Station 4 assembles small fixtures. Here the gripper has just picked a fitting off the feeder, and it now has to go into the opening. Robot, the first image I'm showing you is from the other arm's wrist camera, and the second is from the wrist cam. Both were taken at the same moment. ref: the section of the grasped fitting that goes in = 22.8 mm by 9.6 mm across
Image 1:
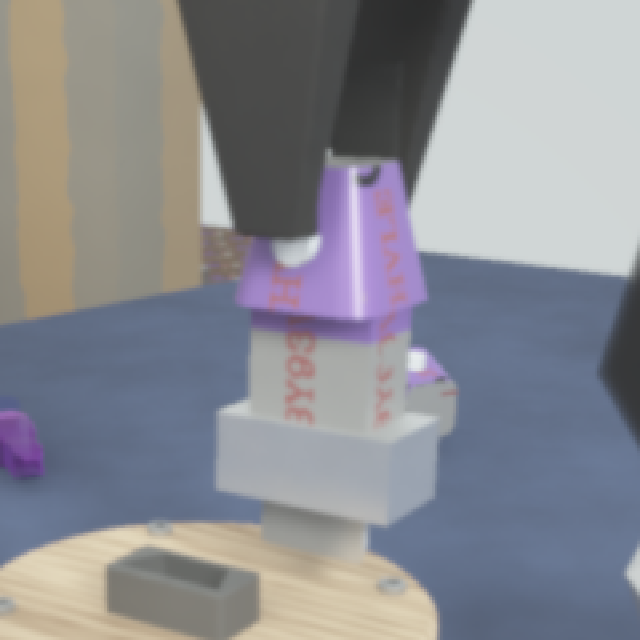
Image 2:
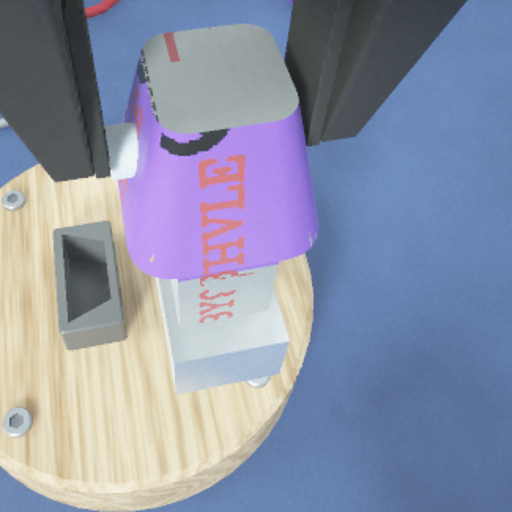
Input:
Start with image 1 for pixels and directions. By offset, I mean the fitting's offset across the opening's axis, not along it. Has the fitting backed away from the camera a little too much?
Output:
Yes

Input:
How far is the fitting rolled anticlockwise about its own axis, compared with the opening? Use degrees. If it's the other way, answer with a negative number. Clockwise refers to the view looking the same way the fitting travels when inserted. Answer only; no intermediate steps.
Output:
0

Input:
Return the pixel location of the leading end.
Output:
(322, 546)

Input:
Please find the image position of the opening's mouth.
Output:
(181, 568)

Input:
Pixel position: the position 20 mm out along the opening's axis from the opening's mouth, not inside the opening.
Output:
(181, 469)

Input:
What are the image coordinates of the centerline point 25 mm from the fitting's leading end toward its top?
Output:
(326, 425)

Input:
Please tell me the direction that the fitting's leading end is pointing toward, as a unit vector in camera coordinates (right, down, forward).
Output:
[0.00, 0.93, 0.38]

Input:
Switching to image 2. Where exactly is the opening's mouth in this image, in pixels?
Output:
(86, 272)

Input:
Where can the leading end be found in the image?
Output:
(206, 317)

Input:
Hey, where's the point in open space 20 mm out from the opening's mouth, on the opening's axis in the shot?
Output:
(73, 226)

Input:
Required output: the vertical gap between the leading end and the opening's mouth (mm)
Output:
0.1

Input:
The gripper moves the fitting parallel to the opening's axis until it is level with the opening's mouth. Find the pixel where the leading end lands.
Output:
(206, 318)

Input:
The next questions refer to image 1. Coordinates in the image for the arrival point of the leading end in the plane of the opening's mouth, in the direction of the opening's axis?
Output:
(322, 547)
